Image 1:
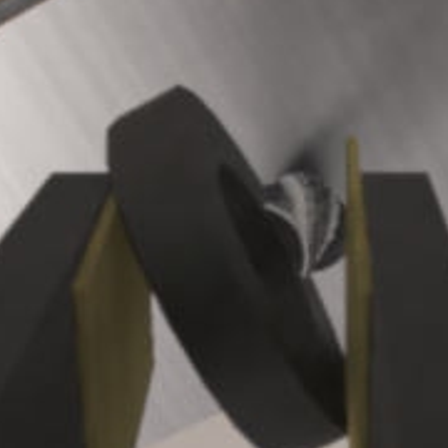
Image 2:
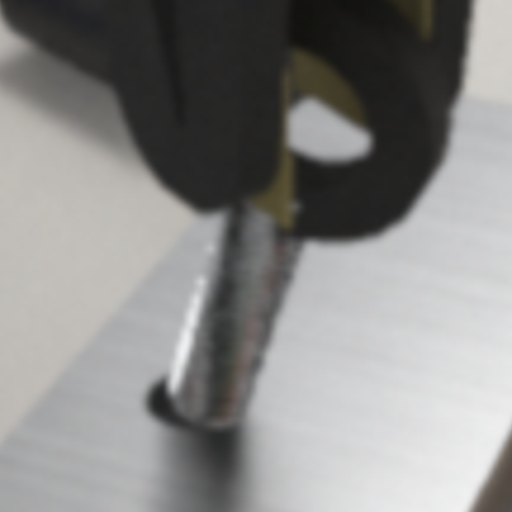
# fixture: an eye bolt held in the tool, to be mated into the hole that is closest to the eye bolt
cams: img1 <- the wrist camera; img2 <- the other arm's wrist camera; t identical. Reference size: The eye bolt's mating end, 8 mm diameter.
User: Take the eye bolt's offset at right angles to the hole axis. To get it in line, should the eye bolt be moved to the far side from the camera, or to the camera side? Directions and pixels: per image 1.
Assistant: To the far side from the camera, 2.3 mm.

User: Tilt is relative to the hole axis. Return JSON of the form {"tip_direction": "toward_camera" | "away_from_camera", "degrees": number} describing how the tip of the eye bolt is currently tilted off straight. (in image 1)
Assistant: {"tip_direction": "away_from_camera", "degrees": 17}

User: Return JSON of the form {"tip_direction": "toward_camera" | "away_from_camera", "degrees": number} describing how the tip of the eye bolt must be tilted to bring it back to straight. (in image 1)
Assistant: {"tip_direction": "toward_camera", "degrees": 17}

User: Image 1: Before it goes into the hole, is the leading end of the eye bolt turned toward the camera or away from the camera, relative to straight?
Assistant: away

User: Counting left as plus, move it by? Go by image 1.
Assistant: -0.8 mm

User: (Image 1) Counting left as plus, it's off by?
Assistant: 0.8 mm

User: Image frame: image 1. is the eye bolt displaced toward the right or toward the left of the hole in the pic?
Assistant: toward the left

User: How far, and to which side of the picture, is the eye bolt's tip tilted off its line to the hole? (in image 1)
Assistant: 6° to the right

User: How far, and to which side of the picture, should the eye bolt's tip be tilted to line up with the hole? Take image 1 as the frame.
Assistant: 6° to the left
